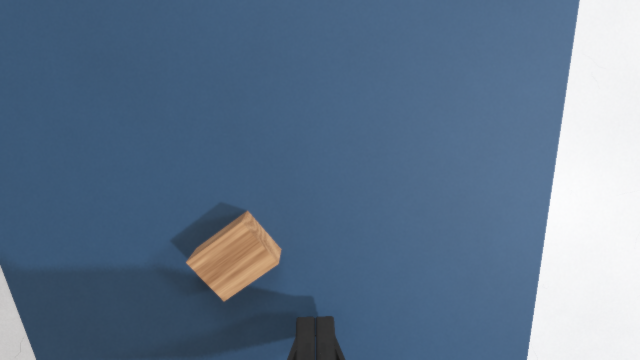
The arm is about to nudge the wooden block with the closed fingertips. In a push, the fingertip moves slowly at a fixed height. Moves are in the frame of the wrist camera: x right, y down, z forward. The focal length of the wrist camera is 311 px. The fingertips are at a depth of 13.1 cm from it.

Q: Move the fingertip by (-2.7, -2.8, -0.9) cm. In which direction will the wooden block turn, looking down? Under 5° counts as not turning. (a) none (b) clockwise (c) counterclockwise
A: a

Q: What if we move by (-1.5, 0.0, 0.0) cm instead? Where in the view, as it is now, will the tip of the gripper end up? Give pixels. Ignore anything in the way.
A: (280, 330)

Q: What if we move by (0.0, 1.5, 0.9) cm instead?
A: (315, 354)
